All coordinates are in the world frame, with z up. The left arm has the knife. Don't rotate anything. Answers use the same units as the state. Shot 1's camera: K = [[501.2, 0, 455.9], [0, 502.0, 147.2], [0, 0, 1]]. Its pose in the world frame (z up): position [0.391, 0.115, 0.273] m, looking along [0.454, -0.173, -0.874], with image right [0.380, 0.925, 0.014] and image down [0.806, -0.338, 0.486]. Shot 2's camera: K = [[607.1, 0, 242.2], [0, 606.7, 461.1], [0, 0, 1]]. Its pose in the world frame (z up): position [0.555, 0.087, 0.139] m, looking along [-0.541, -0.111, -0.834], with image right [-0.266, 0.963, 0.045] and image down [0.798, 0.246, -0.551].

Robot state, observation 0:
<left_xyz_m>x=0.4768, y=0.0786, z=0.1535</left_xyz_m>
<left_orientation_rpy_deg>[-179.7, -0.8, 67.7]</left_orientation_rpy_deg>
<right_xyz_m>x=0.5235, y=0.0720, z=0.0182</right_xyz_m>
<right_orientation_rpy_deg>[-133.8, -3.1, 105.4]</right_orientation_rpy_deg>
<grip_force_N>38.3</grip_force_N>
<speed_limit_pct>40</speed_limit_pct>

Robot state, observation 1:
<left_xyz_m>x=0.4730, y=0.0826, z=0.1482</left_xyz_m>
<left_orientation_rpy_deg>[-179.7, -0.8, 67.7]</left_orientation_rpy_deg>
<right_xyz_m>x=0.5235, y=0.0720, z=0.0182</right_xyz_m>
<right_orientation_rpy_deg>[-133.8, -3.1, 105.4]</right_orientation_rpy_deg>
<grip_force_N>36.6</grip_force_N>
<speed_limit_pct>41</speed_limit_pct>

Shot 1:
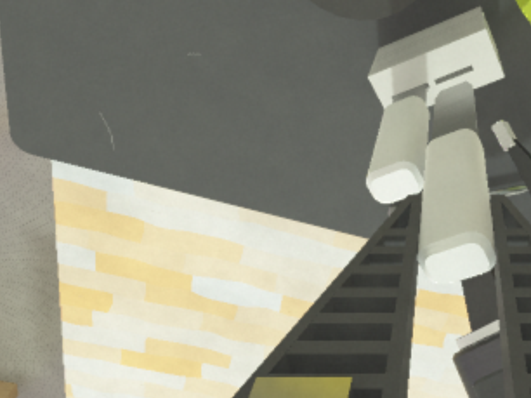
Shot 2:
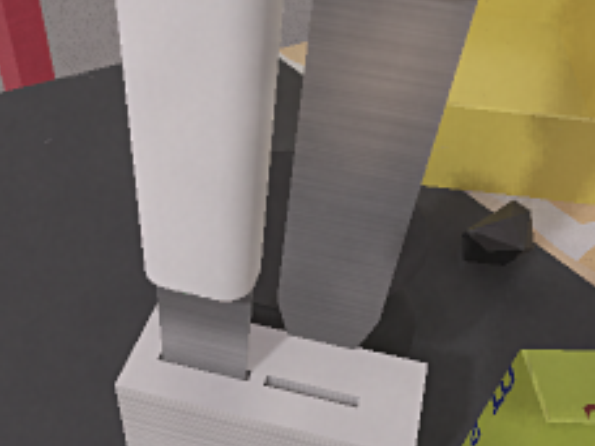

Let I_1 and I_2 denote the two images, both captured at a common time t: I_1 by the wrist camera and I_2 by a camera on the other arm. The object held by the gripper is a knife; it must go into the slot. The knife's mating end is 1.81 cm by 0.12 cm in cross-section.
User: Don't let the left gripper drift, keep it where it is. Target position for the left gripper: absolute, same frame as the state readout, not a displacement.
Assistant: x=0.4730, y=0.0826, z=0.1482

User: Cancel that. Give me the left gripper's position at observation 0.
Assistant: x=0.4768, y=0.0786, z=0.1535
